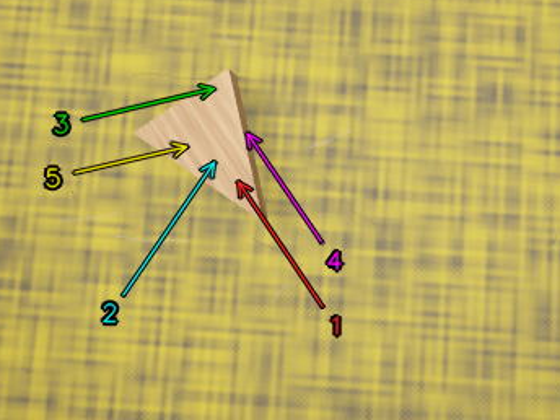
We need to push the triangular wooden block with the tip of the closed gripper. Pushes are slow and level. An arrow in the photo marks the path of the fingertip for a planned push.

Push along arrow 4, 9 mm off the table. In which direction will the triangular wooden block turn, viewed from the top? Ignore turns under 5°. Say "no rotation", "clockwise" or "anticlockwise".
no rotation
